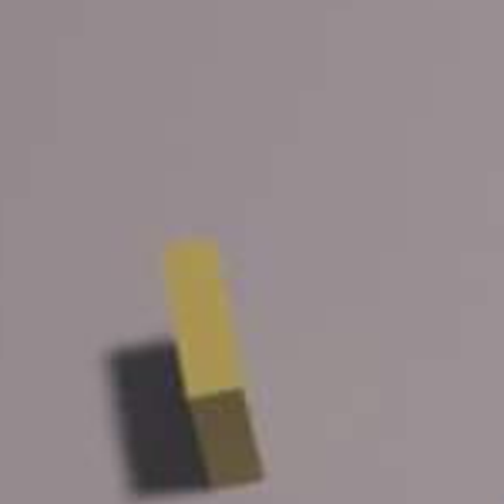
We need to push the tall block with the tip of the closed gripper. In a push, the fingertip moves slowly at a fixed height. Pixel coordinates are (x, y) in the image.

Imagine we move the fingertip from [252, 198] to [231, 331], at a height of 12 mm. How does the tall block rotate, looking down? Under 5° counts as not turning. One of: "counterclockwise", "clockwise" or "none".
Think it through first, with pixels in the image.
In the image, it goes mostly down.
The center of mass is at [213, 366]. Projected to the push's height, it's at [221, 395].
The push's line passes through the center of mass.
Pushing down, through the center of mass, slides it with almost no turn.
Answer: none
